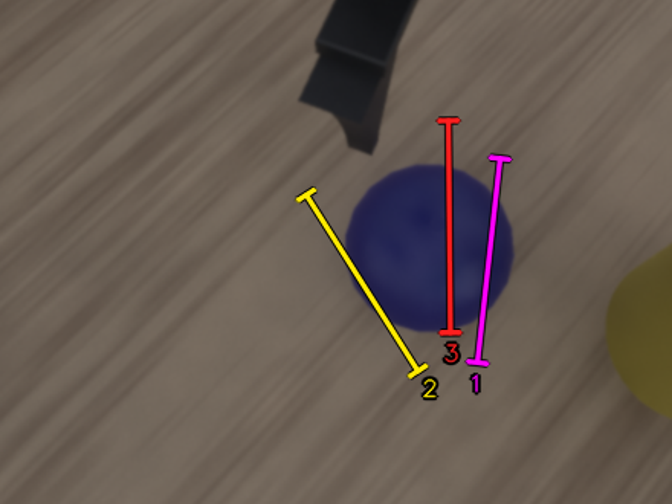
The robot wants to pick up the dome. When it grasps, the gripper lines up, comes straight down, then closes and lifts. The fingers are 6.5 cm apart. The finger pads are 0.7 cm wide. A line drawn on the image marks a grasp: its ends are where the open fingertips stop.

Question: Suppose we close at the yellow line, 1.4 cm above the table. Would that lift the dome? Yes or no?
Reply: No
